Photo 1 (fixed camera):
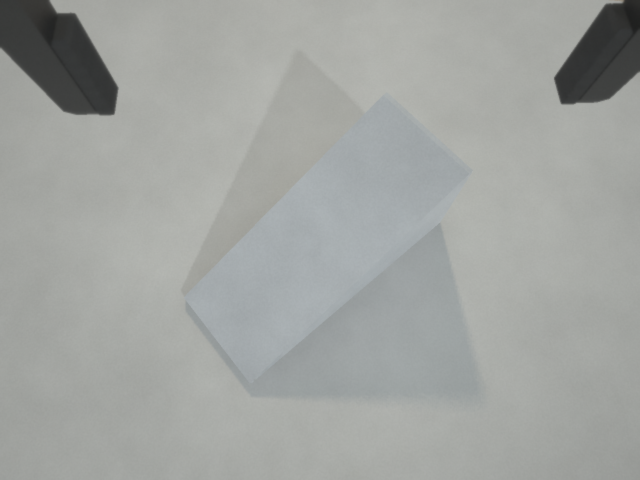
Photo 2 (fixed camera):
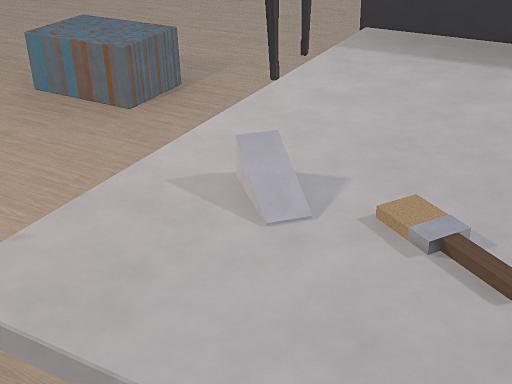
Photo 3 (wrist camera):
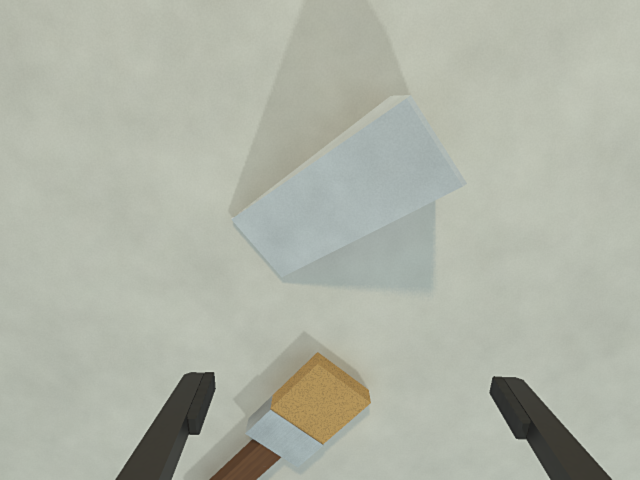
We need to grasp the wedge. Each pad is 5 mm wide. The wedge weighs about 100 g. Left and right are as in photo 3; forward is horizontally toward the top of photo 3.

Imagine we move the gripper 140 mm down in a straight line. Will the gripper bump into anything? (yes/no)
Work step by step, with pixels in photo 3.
Path of the gripper's tip: (353, 381) to (333, 219)
Height above the table: 130 mm to -10 mm
After 120 mm, a finger hits the wedge at (270, 224).
Answer: yes
